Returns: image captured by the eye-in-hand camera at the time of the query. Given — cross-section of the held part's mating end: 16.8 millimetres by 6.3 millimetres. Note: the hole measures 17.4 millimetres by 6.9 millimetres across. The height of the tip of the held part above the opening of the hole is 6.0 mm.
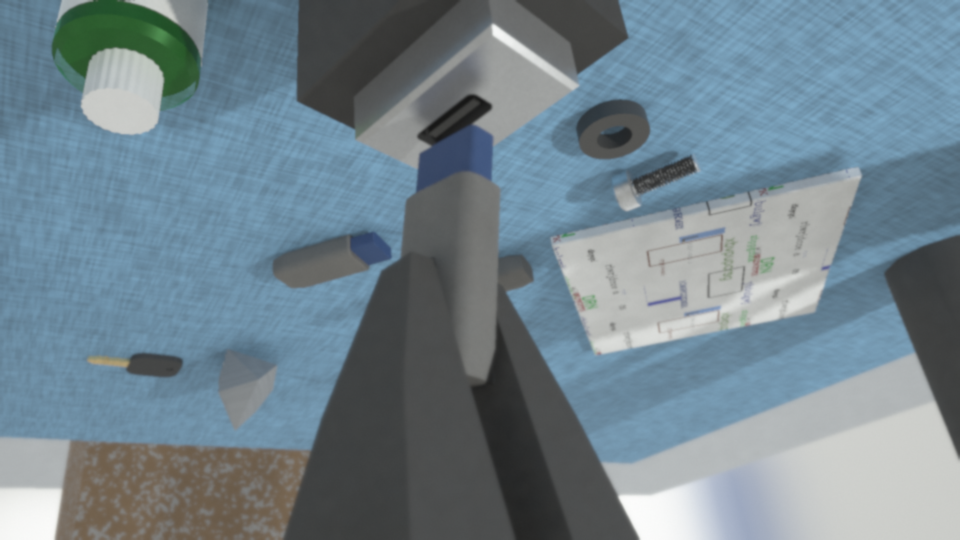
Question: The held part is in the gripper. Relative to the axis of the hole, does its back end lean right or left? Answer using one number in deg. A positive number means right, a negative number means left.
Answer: -8.5

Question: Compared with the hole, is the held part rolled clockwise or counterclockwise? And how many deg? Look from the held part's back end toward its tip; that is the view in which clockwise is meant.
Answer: 0.0 deg

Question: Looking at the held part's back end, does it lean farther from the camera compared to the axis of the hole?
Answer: yes

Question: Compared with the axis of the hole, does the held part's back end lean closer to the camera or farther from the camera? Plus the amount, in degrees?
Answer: farther, 4.7 deg
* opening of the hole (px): (454, 122)
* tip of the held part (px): (455, 145)
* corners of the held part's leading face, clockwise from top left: (416, 153), (473, 122), (496, 136), (439, 166)
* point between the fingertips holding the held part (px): (443, 274)
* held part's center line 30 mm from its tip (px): (446, 283)
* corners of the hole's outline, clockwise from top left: (413, 137), (471, 91), (496, 106), (438, 149)
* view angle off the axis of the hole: 50.1 deg
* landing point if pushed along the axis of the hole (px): (452, 121)
